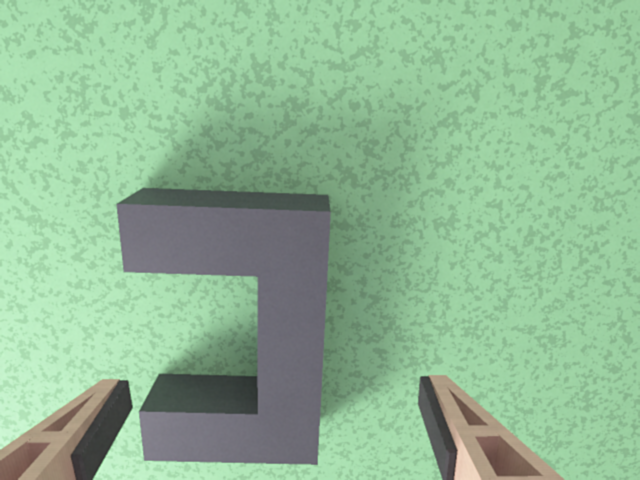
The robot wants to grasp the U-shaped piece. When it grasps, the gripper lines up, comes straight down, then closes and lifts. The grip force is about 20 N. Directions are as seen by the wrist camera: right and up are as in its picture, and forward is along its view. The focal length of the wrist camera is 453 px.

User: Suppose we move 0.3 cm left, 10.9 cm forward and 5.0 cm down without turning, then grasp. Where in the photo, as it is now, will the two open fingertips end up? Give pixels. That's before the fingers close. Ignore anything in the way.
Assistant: [218, 420] and [362, 418]

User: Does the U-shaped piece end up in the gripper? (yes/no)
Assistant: no

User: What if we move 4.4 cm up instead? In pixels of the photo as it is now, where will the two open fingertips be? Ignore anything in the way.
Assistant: [131, 212] and [418, 209]

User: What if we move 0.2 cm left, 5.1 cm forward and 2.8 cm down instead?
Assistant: [185, 422] and [382, 420]

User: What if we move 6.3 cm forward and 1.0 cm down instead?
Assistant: [200, 363] and [382, 361]
